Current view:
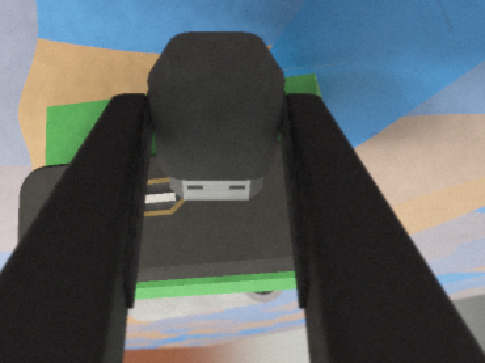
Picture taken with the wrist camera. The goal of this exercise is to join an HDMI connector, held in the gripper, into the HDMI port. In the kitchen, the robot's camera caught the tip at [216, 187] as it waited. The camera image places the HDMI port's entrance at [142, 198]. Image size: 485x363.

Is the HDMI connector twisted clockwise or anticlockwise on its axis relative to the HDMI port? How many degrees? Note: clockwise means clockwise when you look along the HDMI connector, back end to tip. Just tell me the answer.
1° clockwise
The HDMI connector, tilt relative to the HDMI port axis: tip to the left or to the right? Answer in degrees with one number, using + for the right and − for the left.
-13
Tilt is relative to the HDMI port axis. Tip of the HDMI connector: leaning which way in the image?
Left
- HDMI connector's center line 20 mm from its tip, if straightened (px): [180, 153]
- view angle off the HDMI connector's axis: 27°
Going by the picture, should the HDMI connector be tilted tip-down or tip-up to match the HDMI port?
tip-up
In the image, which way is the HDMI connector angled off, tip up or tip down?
Tip down
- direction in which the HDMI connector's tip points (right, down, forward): [0.00, 0.52, 0.85]
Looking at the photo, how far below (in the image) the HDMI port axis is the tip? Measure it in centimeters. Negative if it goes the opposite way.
0.1
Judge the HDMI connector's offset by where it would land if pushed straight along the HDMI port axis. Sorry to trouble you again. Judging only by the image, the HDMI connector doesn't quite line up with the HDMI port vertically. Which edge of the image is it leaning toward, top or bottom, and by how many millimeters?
Bottom, 1 mm
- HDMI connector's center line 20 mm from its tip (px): [216, 116]
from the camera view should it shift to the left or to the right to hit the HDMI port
to the left
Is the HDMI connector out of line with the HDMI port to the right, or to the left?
right
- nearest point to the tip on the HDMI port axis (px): [122, 185]
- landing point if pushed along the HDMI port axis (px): [229, 199]
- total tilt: 20°
